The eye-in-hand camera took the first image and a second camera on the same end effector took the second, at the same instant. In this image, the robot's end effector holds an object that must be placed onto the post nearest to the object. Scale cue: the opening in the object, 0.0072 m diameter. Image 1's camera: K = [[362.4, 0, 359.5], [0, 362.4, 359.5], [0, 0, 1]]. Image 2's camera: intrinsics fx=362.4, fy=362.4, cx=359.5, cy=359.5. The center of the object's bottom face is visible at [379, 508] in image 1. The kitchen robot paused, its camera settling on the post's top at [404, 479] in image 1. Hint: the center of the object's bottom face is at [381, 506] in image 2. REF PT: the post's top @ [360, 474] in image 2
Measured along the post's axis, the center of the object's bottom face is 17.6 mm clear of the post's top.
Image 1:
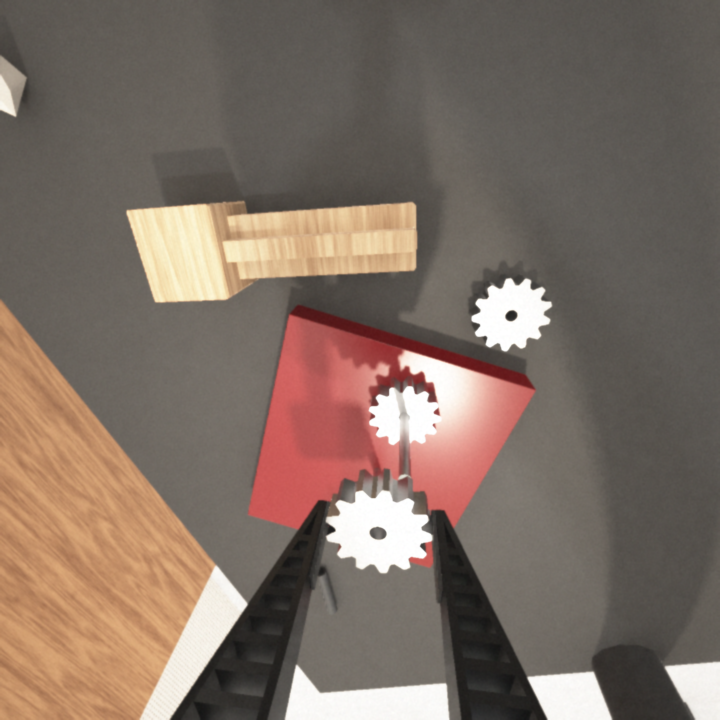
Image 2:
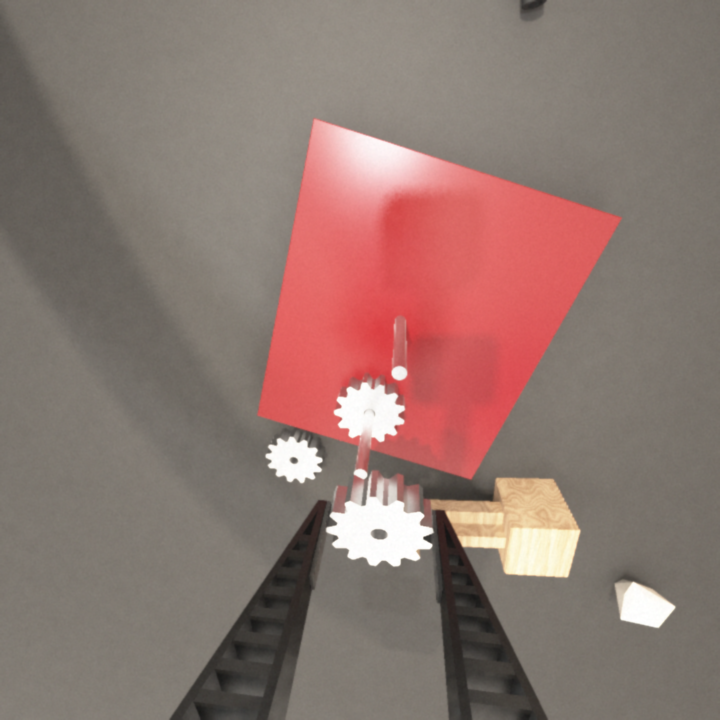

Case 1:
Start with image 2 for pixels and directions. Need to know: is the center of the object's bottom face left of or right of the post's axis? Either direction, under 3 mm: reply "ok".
right

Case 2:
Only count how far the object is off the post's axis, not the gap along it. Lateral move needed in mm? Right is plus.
-10 mm

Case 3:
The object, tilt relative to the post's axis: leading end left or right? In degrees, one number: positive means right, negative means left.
0

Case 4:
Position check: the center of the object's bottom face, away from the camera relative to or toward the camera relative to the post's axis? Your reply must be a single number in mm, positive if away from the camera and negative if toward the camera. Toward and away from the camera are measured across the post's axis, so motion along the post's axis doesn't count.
-1

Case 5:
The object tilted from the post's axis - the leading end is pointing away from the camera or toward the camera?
toward

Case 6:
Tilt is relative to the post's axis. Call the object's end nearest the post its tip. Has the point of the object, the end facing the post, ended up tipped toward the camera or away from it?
Toward the camera

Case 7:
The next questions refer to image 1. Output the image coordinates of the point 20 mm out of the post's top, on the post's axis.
[405, 515]

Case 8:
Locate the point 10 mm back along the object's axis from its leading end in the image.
[378, 527]

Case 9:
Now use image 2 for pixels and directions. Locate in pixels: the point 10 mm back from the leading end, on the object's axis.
[379, 527]

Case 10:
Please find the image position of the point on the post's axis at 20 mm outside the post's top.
[355, 509]

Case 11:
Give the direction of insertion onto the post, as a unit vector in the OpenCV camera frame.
[0.11, -0.43, 0.90]

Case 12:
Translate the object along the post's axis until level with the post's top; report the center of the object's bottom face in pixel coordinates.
[383, 475]

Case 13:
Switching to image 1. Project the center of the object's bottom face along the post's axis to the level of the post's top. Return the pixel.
[382, 478]
